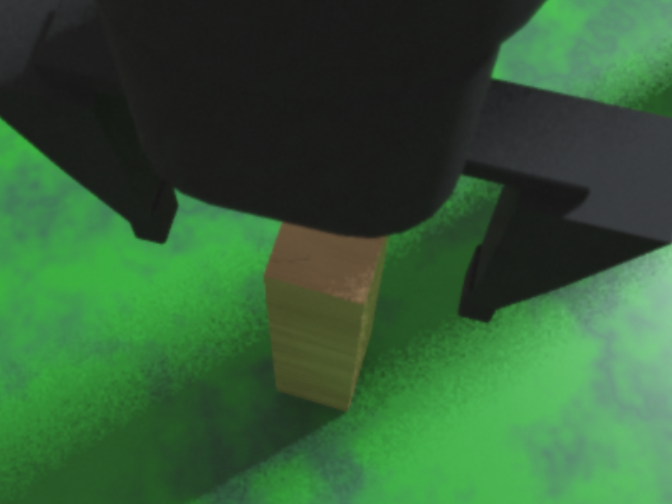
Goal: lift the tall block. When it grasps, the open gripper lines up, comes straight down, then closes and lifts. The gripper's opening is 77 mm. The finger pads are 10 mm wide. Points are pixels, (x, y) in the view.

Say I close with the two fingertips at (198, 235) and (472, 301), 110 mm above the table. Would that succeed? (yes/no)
yes
